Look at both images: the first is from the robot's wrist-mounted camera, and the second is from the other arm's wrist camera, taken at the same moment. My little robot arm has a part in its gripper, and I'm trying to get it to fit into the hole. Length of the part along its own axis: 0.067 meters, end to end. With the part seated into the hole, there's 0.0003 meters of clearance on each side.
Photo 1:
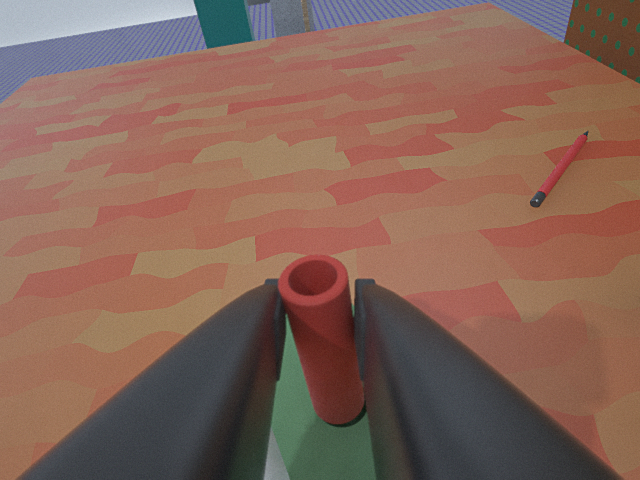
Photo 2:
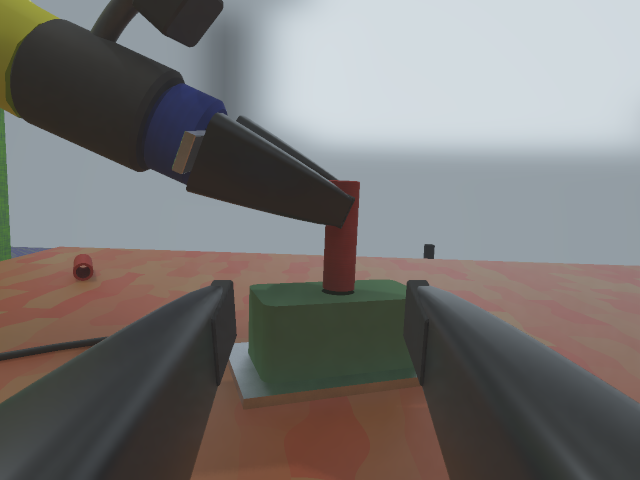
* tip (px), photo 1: [338, 398]
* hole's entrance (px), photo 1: [342, 401]
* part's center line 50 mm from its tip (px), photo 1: [320, 315]
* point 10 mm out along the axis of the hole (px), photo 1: [339, 387]
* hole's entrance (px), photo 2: [338, 291]
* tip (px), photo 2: [338, 287]
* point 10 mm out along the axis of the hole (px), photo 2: [338, 275]
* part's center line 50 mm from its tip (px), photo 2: [342, 208]
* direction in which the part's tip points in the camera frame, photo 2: [-0.04, 0.99, 0.11]
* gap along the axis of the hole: 2.0 mm
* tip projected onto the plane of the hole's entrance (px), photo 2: [338, 290]
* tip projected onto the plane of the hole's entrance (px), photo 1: [338, 401]
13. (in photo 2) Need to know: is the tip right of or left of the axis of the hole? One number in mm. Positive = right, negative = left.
0.2
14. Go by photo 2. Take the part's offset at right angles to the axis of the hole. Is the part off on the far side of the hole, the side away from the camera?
Yes
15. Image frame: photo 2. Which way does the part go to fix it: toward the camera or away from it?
Toward the camera, 1.3 mm.
